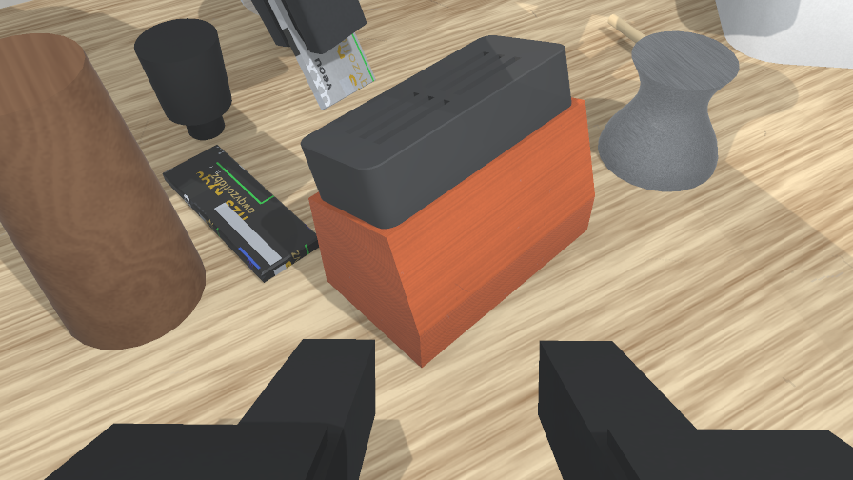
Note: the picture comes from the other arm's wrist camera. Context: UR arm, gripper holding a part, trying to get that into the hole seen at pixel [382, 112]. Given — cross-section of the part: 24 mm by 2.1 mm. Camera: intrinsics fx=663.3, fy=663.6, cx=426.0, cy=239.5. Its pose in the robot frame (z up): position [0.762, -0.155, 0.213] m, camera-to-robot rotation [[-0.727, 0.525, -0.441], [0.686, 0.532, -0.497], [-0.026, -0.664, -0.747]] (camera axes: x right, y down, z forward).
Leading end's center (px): [350, 94]
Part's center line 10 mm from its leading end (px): [334, 60]
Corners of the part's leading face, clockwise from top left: [321, 110], [371, 82], [376, 79], [326, 108]
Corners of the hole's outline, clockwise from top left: [344, 132], [413, 92], [419, 93], [350, 134]
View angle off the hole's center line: 67°
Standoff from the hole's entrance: 3.9 mm
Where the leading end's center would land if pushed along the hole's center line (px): [354, 107]

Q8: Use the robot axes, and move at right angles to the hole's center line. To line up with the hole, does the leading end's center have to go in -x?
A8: Yes

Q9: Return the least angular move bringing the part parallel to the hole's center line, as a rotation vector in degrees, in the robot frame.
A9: [-18, 1, 0]

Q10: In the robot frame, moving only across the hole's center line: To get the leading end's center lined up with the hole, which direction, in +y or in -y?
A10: +y

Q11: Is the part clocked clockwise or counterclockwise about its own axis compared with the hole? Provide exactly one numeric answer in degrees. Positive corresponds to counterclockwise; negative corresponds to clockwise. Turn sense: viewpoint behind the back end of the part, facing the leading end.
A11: 21

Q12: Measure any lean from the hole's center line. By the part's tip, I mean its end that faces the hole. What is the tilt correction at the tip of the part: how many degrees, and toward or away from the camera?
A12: 16° away from the camera

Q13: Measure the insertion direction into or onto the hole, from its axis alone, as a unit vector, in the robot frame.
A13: [0.00, 0.30, -0.95]

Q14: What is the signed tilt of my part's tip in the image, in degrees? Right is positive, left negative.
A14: 8°

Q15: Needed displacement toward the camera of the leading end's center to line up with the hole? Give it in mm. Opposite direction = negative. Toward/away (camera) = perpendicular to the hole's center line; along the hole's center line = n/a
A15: 9.5

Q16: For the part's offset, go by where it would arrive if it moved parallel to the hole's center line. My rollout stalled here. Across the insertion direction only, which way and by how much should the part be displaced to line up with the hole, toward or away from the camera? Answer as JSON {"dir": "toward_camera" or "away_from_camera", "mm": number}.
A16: {"dir": "toward_camera", "mm": 9.5}

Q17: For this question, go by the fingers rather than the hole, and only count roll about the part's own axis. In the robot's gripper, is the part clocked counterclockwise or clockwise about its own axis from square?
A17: Counterclockwise
